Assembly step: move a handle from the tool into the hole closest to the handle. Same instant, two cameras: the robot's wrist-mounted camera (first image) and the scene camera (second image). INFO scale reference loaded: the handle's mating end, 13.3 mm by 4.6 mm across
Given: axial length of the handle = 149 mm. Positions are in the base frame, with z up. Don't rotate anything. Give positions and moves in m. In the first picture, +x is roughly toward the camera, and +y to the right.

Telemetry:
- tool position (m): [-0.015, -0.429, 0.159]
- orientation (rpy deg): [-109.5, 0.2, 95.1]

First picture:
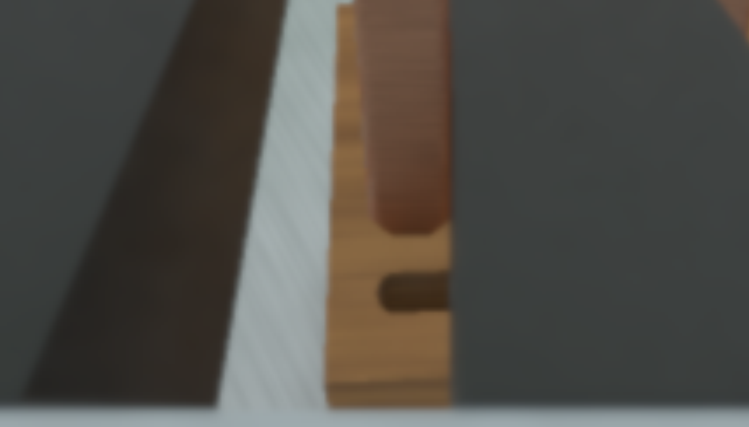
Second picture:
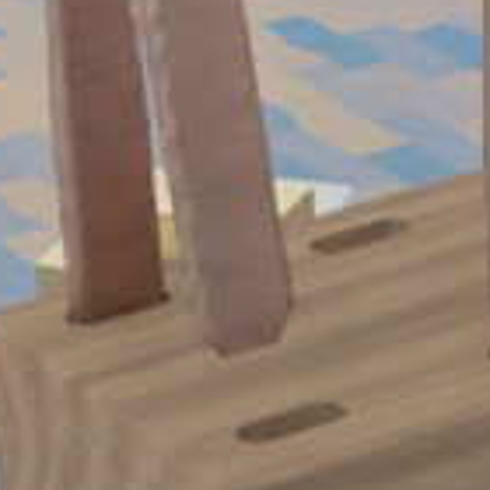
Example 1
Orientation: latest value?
[-109.5, 0.2, 95.1]

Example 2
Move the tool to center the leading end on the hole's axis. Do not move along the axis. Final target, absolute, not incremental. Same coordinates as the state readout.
[-0.009, -0.427, 0.159]
